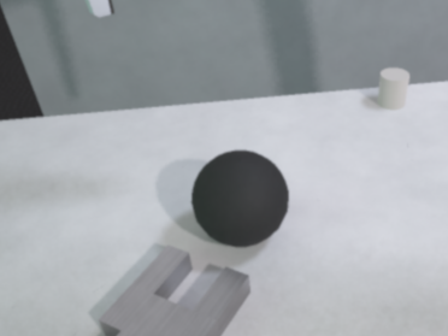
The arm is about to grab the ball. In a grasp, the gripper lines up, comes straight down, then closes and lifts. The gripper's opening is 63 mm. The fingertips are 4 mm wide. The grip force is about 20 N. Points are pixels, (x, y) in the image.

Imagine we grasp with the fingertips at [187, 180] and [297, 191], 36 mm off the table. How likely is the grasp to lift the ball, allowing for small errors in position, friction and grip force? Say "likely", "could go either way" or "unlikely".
could go either way
